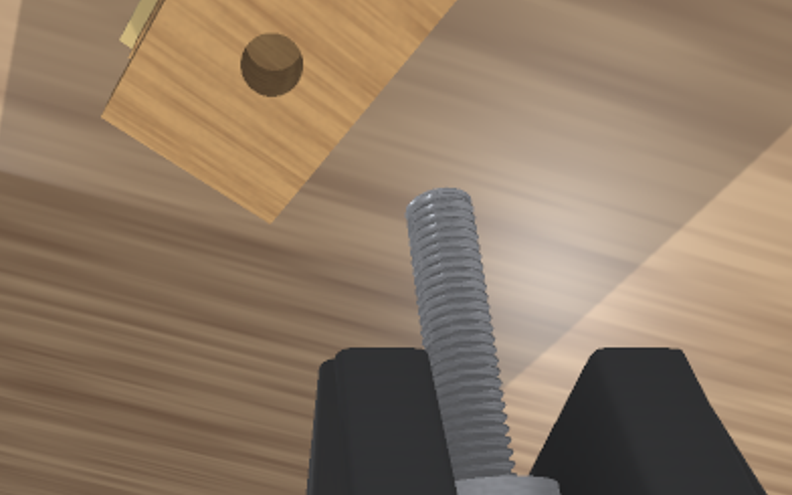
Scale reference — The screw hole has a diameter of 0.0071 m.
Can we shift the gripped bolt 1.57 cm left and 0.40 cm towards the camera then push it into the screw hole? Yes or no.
No. Swing the gripped bolt's back end 2 degrees left and 26 degrees towards the camera, pivoting on its leading end. Then make that move, and slide it straight in.

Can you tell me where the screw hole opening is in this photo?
(271, 65)

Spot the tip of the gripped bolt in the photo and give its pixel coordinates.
(438, 205)

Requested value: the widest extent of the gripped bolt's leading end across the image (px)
67 px

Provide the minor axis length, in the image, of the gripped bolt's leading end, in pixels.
35 px

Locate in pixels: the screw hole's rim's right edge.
(303, 62)

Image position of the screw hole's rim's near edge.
(267, 33)

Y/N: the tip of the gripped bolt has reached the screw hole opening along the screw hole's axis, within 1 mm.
No

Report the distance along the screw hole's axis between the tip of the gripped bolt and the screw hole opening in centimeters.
2.55 cm

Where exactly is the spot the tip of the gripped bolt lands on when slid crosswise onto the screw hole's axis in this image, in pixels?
(258, 181)

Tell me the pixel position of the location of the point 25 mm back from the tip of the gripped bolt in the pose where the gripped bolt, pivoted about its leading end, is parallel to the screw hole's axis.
(481, 408)

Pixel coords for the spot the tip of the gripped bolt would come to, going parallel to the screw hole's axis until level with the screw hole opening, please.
(412, 85)

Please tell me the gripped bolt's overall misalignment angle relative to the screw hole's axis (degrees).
26 degrees
